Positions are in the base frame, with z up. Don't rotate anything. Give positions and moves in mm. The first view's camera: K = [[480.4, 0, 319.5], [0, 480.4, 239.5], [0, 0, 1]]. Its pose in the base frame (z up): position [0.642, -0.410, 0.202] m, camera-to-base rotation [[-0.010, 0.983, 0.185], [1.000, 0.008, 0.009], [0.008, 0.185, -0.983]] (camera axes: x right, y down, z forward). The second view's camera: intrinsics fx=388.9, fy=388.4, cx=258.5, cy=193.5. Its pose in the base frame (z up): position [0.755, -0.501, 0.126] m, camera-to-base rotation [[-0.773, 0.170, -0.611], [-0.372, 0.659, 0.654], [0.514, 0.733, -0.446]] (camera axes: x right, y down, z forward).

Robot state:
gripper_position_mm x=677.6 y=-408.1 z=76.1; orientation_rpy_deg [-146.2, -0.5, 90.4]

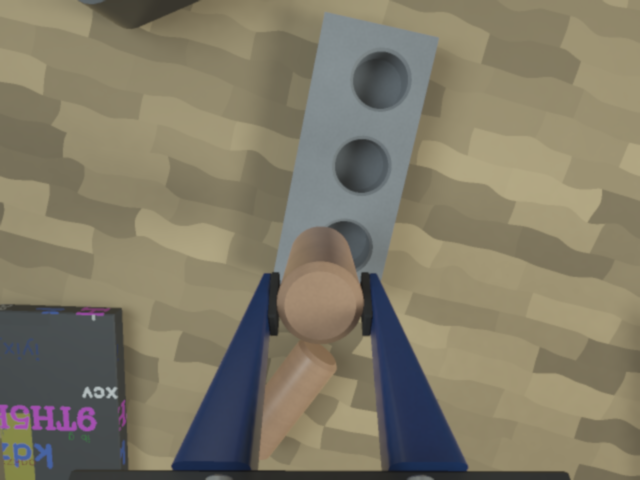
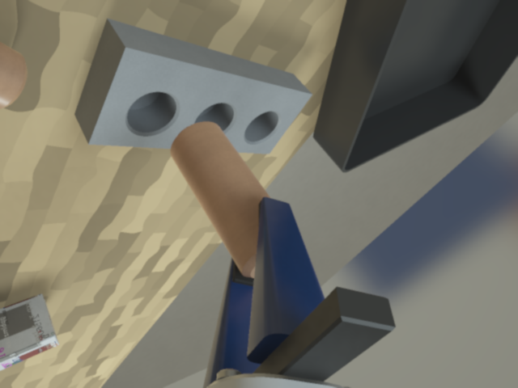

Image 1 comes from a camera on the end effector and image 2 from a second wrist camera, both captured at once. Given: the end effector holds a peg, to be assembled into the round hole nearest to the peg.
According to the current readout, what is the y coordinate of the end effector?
-408.1
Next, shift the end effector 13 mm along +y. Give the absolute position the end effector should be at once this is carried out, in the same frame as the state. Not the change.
x=677.6 y=-395.1 z=76.1
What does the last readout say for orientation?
[-146.2, -0.5, 90.4]
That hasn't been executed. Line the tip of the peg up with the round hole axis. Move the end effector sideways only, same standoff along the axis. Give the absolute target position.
x=680.4 y=-397.9 z=76.1
